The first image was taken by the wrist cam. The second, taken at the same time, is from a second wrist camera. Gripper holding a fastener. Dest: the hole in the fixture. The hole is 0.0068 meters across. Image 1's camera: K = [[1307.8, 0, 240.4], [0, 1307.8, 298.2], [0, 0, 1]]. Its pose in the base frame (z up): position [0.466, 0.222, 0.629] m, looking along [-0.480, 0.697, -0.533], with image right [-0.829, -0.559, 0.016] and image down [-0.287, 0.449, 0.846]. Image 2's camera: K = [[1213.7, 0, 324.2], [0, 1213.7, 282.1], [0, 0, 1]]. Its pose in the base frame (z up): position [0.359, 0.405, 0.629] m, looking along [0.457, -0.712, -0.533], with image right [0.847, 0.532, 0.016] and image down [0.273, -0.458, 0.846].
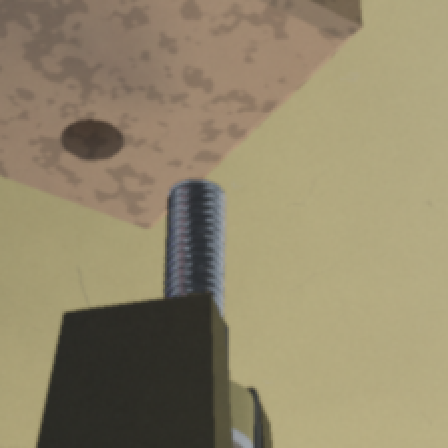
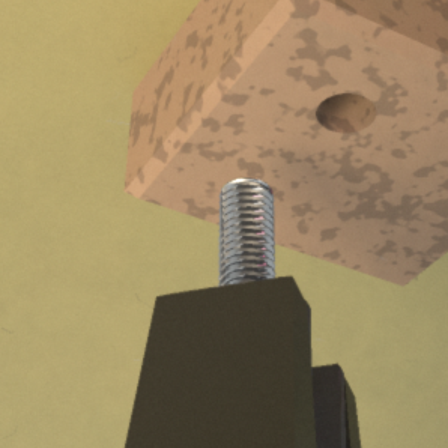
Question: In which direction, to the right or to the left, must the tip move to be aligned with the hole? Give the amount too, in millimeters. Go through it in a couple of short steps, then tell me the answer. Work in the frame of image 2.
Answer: Tip at (246, 192), hole at (346, 113)
Gap along the axis ≈ 8.8 mm
Pushed straight in, it lands at (248, 129)
Its miss has a component of 98.1 px to the left
Scale that way ≈ 8.96 px/mm
Offset = 98.1 / 8.96 = 10.9 mm
Answer: 10.9 mm right
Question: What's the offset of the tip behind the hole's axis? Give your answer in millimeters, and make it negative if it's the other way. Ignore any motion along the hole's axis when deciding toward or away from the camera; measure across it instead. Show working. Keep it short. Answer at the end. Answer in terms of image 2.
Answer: Image 2: tip at (246, 192), hole at (346, 113)
Image 1: tip at (197, 194), hole at (92, 140)
Let g be the gap along the axis, d the offset away from image 2's camera, and s the offset to the right in image 2
s ≈ -11.0 mm
In image 2 it looks 8.1 mm out along the axis: 0.76 g + 0.64 d + 0.03 s = 8.1
In image 1 it looks 4.6 mm out along the axis: 0.78 g - 0.63 d + 0.05 s = 4.6
Solving: g = 8.8 mm, d = 2.7 mm
Answer: +2.7
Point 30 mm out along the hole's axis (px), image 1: (77, 393)
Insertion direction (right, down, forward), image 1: [-0.02, -0.85, 0.53]
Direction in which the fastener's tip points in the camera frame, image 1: [0.01, -0.85, 0.53]
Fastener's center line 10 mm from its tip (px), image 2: (247, 269)
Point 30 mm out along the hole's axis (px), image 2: (353, 350)
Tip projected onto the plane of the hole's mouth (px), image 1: (197, 126)
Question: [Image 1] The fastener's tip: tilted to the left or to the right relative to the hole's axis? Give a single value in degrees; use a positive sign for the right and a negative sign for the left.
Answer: +1
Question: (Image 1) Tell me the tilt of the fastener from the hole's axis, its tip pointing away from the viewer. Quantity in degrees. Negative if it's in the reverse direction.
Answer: -1
